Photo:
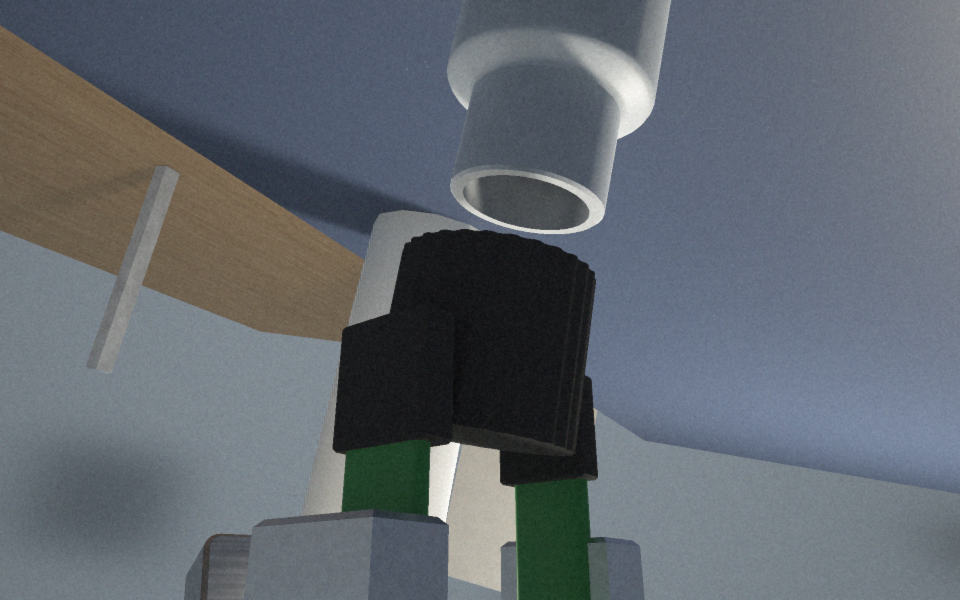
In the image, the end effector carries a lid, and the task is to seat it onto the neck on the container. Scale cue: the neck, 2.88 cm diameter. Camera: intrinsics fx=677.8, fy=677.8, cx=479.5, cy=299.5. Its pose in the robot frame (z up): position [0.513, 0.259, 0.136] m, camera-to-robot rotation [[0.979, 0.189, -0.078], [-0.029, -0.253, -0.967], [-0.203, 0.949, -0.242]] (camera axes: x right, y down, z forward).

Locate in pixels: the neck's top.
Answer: [525, 204]
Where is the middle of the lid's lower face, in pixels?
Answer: [498, 268]
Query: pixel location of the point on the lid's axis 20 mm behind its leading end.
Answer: [480, 376]
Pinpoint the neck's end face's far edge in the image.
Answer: [519, 230]
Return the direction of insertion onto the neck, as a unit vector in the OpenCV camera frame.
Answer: [0.20, -0.95, 0.24]
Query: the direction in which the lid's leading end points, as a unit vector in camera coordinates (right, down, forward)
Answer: [0.16, -0.95, 0.28]
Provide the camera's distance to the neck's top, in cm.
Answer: 12.6 cm
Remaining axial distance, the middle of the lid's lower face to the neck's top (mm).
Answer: 12.6 mm
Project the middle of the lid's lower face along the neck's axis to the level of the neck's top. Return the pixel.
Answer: [511, 205]
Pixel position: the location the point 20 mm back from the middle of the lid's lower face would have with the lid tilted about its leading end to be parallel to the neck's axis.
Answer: [476, 376]
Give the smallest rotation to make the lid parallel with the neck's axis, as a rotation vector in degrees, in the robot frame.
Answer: [2, -2, 0]
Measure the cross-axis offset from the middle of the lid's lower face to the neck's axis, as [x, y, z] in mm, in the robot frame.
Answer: [2.6, 1.7, 0.0]
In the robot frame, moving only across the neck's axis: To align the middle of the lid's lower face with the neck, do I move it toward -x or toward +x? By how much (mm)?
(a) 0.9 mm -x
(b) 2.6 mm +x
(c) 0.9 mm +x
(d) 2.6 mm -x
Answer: b
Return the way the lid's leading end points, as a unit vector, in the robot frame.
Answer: [-0.04, -0.04, -1.00]
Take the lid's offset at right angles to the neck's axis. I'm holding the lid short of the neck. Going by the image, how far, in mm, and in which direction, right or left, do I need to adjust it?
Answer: 2.5 mm, right
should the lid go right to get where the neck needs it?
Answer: yes
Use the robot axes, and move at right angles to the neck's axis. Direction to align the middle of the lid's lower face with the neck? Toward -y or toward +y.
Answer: +y
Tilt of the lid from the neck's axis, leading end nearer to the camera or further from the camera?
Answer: further
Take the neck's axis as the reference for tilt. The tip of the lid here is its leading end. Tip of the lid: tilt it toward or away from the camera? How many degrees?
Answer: Toward, 2°
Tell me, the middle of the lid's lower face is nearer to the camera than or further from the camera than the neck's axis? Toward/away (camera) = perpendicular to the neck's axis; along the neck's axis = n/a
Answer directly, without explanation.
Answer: further
